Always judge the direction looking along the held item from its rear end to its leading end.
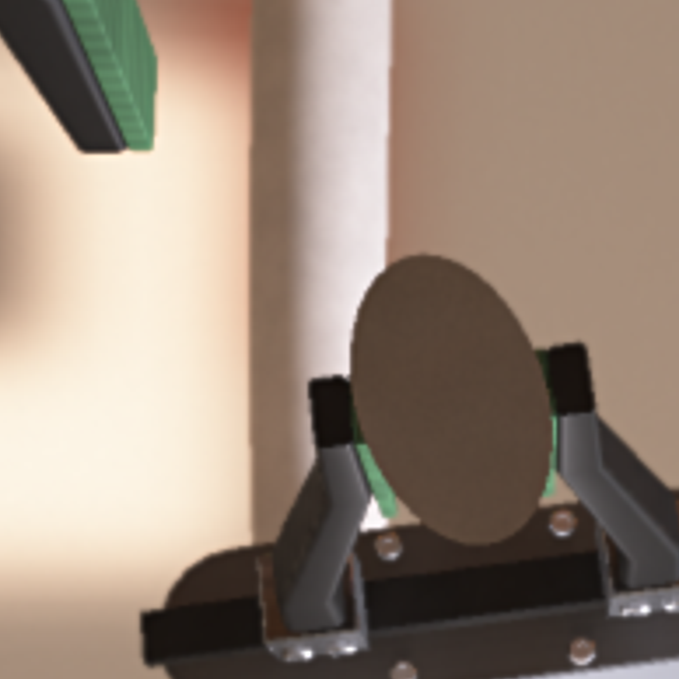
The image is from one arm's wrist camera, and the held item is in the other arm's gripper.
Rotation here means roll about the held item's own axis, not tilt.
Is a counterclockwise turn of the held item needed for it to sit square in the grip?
Yes
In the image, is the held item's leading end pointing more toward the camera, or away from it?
Toward
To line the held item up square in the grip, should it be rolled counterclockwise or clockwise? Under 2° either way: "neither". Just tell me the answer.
Counterclockwise
